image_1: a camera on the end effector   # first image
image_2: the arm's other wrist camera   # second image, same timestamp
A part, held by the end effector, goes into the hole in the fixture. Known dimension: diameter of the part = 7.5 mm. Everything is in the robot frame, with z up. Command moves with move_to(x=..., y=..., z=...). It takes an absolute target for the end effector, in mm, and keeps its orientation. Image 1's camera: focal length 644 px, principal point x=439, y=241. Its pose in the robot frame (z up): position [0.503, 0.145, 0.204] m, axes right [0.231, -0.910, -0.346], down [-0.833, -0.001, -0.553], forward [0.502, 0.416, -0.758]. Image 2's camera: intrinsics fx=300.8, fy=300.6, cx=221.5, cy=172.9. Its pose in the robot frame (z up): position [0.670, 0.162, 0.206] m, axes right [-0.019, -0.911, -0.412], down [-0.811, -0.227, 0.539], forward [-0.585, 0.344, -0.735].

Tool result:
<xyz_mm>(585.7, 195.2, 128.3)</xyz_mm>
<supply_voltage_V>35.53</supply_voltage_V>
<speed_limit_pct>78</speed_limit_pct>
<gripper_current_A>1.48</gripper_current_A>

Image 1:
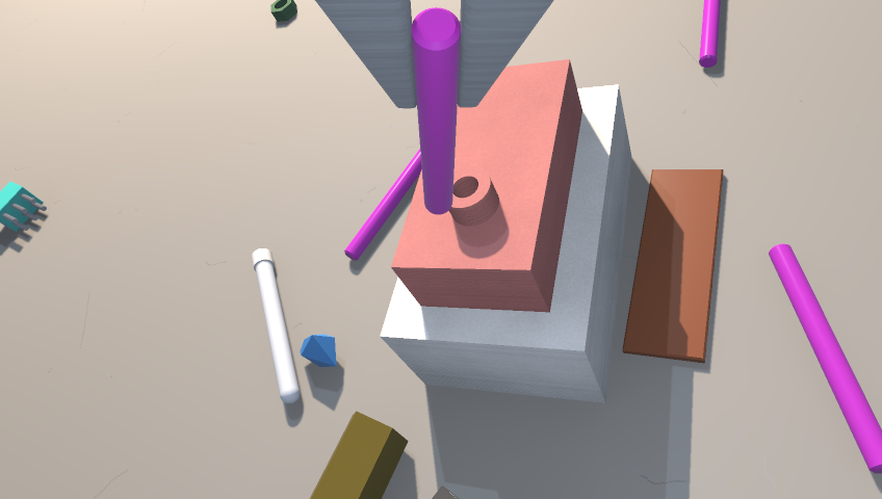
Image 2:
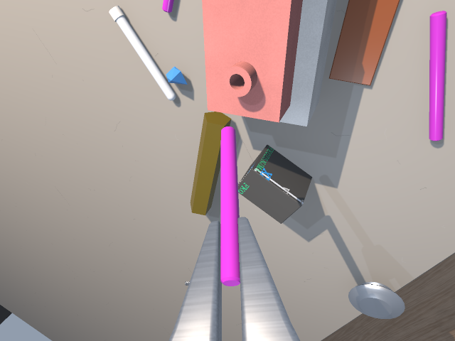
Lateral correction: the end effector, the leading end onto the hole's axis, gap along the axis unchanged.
move_to(x=604.9, y=197.9, z=128.3)
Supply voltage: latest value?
35.53 V
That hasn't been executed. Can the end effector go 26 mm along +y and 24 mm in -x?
move_to(x=561.7, y=221.2, z=128.3)
